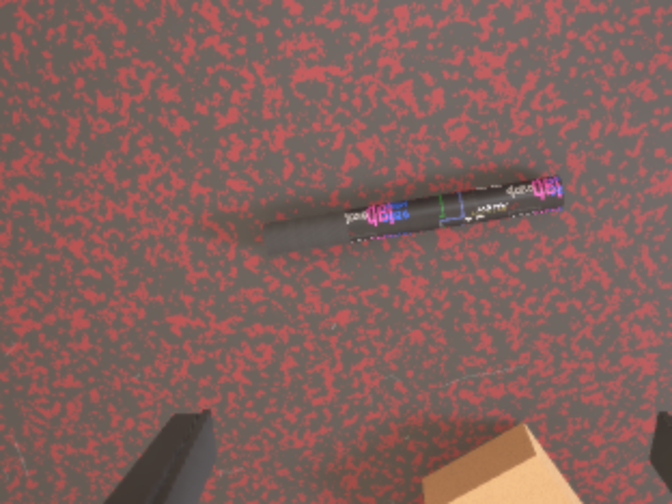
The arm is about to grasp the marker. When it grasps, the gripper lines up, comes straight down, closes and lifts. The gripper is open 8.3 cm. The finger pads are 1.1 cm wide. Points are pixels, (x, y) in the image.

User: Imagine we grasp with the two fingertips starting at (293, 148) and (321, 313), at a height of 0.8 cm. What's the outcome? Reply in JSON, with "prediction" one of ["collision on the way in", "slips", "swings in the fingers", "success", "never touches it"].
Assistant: {"prediction": "success"}
